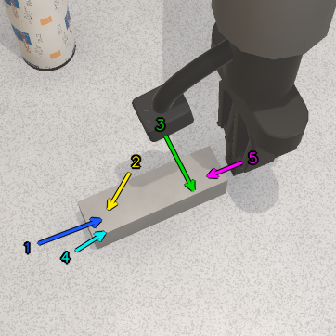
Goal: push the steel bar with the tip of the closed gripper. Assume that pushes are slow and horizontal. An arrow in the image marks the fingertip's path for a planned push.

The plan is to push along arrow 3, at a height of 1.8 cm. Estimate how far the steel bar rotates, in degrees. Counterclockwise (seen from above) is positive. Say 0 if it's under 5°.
-30
